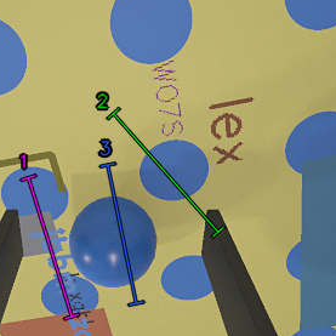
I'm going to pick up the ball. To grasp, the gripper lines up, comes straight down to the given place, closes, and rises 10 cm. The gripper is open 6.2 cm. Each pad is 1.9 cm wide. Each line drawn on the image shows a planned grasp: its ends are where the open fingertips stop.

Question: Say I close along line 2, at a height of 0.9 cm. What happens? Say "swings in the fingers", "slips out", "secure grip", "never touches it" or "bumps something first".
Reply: never touches it
